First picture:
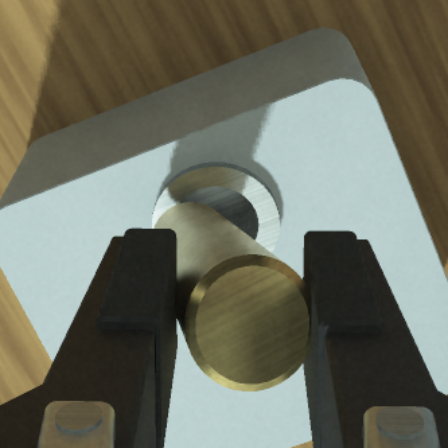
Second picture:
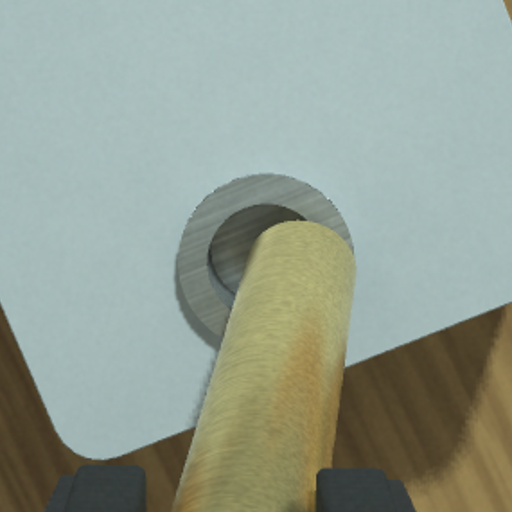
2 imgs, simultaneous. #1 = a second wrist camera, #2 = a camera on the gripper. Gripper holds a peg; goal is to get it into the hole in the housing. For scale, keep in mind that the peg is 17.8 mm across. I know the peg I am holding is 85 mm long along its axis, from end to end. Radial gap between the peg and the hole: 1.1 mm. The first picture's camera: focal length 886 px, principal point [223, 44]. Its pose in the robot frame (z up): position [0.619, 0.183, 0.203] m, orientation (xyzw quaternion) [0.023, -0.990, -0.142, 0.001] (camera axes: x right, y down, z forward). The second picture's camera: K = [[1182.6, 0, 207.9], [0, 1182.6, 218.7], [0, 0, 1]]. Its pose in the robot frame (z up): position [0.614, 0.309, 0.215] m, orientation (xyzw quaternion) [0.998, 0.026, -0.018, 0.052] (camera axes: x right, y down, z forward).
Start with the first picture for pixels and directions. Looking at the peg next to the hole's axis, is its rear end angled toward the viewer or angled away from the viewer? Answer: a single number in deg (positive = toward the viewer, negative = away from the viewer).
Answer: 22.0
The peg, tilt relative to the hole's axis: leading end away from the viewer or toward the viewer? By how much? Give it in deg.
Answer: Away, 22.0°
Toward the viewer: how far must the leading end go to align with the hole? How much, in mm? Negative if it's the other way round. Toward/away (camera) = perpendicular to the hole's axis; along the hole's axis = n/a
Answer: 1
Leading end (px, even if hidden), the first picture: [189, 241]
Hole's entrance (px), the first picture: [215, 225]
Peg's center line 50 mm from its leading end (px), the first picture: [218, 278]
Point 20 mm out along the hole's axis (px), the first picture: [214, 270]
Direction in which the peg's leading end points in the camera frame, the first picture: [-0.13, 0.09, 0.99]
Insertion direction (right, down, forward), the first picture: [0.00, -0.28, 0.96]
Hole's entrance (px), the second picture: [266, 262]
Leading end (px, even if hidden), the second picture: [302, 265]
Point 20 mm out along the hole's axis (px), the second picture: [267, 281]
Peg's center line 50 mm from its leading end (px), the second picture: [260, 459]
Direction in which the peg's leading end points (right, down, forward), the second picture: [0.18, -0.46, 0.87]
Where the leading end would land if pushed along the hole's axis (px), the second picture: [300, 259]
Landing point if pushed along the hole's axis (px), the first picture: [190, 227]
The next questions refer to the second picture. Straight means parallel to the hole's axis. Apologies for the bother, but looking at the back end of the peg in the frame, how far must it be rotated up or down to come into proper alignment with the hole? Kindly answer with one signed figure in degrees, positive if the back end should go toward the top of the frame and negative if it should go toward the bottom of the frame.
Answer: +21.4°
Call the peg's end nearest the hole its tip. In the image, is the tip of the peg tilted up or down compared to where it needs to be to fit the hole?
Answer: up
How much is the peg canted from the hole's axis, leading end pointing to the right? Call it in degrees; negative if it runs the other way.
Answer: 8.1
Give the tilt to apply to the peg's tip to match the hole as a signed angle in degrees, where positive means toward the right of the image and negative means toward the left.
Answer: -8.1°
